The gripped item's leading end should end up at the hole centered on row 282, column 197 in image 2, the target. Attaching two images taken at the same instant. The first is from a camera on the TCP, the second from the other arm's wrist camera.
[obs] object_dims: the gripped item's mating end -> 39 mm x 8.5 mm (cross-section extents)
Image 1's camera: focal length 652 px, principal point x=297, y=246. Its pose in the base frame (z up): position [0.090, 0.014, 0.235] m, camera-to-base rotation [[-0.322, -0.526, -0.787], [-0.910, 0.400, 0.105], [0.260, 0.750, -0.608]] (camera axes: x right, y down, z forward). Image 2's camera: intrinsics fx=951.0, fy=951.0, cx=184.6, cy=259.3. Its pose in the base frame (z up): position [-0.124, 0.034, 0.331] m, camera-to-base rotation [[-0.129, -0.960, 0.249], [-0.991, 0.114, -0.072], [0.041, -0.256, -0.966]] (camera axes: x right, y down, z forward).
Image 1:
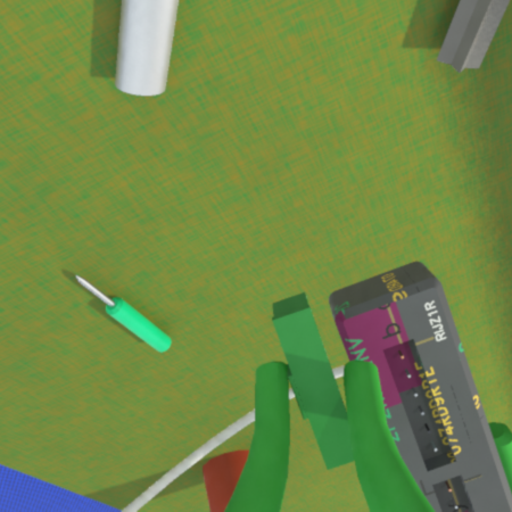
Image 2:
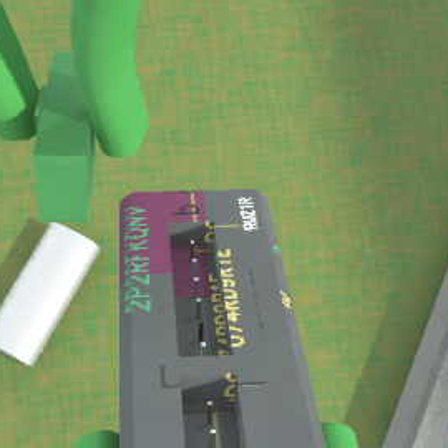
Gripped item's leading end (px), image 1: x=313, y=366
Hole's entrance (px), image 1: x=420, y=406
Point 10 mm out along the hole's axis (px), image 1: x=429, y=424
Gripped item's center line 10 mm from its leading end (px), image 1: x=317, y=383
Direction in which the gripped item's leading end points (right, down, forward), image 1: [-0.07, -0.24, 0.97]
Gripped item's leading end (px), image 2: x=72, y=165
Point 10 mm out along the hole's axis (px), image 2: x=198, y=236
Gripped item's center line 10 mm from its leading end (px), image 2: x=69, y=119
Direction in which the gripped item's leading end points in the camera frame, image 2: [-0.02, 0.80, 0.60]
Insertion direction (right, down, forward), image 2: [0.00, 0.81, 0.58]
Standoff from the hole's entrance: 0.95 cm
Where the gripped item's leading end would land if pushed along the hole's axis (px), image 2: x=75, y=207
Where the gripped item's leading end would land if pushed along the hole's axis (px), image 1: x=310, y=351
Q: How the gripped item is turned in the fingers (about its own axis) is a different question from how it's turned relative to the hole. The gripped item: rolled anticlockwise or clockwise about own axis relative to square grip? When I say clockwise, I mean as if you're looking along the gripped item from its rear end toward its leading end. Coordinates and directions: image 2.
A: Anticlockwise
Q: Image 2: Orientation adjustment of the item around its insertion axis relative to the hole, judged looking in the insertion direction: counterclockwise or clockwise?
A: counterclockwise
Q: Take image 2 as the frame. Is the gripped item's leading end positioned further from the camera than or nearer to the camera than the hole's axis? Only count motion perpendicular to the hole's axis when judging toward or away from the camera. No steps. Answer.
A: Further
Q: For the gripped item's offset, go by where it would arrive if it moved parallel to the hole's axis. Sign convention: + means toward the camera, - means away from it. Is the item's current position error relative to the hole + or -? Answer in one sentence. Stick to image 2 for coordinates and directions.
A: The error is -.
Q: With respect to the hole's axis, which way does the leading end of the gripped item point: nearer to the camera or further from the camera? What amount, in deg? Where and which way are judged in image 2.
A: 1° further
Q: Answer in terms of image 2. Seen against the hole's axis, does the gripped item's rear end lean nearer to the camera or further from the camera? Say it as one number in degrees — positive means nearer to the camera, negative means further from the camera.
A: 1
